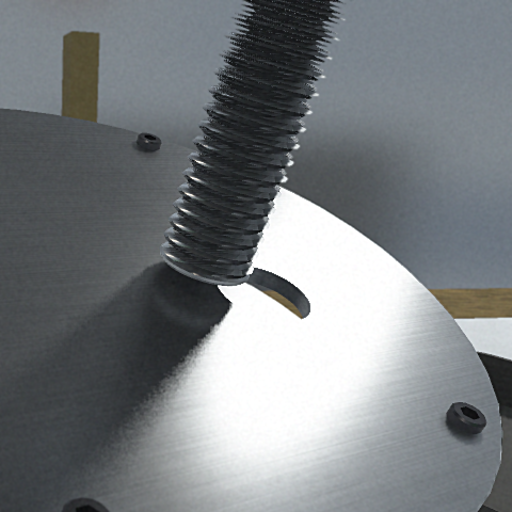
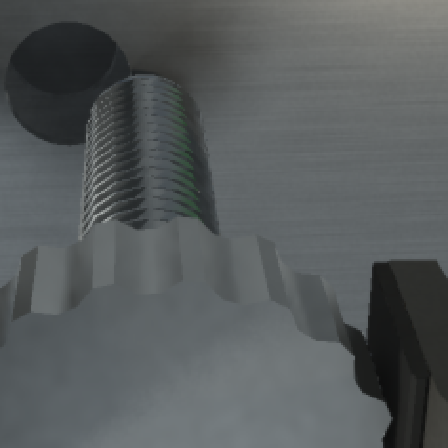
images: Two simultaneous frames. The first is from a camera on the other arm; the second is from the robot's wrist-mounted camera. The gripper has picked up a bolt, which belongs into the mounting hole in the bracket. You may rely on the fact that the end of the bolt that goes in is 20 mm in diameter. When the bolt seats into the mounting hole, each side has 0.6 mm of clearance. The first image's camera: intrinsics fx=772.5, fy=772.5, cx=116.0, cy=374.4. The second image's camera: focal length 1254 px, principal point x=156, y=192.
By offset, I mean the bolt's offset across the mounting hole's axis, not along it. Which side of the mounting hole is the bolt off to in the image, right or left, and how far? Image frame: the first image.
Left, 13.6 mm
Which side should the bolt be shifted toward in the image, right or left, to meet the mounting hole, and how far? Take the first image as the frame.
Right, 13.6 mm
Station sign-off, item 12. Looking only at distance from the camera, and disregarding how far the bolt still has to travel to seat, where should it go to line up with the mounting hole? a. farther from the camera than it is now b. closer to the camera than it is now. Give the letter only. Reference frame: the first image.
a
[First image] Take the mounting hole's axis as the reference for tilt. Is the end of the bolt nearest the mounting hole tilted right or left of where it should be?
right
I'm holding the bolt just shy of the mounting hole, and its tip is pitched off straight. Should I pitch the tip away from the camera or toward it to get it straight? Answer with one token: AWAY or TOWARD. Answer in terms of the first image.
AWAY
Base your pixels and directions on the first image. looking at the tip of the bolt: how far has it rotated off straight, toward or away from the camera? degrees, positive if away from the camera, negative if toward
-8°
